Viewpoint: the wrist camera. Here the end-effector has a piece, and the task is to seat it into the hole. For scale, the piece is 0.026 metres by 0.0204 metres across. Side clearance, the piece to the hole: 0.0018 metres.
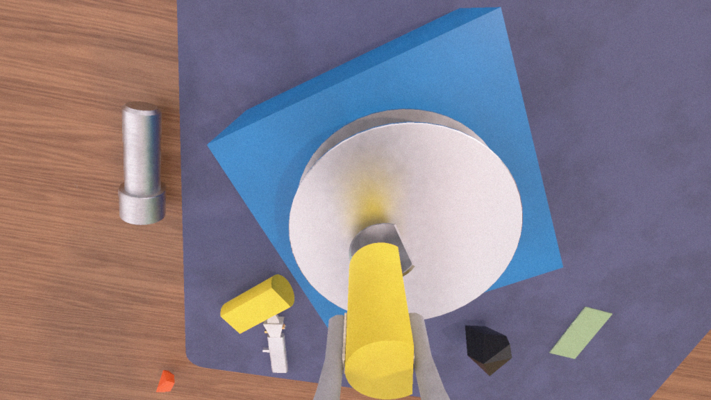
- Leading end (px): (380, 268)
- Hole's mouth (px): (384, 253)
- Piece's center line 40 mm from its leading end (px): (386, 346)
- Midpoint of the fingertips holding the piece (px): (375, 318)
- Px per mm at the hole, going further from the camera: 1.8
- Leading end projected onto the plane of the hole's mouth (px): (378, 253)

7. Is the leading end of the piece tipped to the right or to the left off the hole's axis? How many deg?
0°

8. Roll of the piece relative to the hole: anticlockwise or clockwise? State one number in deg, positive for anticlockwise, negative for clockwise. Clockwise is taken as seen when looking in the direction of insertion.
-21
